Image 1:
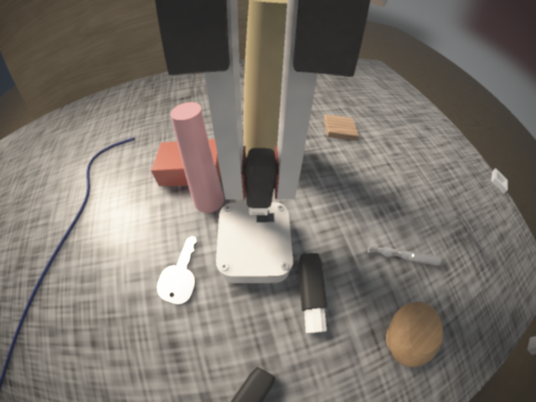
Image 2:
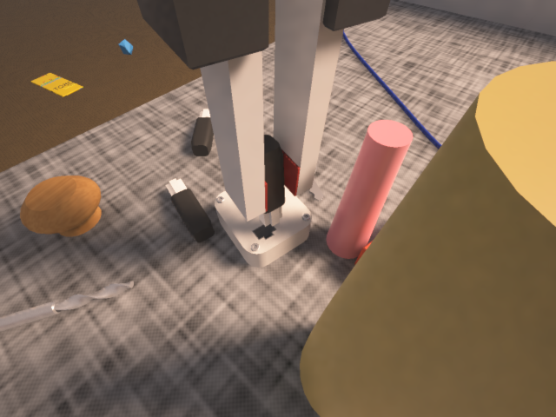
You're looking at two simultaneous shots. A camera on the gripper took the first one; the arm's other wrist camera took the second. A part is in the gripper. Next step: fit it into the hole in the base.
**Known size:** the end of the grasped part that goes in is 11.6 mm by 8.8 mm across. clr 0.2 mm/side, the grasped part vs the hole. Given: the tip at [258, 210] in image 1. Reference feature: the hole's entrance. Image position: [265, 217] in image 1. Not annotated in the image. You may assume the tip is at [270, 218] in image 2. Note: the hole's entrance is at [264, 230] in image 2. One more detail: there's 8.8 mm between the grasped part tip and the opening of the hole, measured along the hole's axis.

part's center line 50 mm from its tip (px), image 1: [261, 160]
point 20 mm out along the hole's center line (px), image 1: [266, 201]
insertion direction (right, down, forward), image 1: [-0.04, 0.56, 0.83]
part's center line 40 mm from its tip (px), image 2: [264, 166]
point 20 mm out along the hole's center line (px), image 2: [262, 210]
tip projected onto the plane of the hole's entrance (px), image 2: [271, 226]
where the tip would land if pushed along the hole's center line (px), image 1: [258, 217]

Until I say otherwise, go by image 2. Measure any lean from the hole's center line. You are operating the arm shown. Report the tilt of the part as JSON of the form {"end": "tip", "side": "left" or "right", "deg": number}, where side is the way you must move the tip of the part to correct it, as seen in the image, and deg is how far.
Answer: {"end": "tip", "side": "left", "deg": 2.8}

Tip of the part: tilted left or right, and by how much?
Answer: Right by 2.8°

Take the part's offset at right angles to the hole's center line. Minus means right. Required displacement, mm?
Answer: 4 mm

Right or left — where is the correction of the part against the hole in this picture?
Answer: Left

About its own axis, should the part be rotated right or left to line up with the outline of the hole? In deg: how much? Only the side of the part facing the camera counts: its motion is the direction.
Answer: right, 1.0 degrees

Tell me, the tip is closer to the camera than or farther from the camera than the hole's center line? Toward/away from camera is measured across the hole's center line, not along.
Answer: farther
